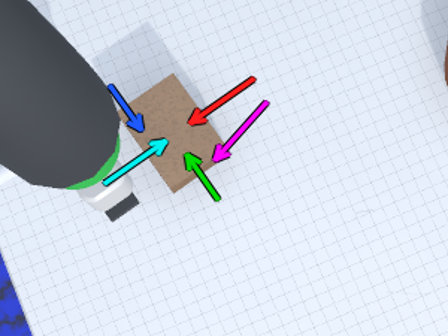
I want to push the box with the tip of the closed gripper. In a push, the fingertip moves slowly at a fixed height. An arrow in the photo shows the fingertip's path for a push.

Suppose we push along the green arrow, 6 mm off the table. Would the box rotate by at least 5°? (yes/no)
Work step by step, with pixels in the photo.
The push goes from (217, 198) to (187, 155).
In the photo, it goes mostly up.
The center of mass is at (173, 133).
The push's line passes through the center of mass.
Pushing up, through the center of mass, slides it with almost no turn.
Answer: no
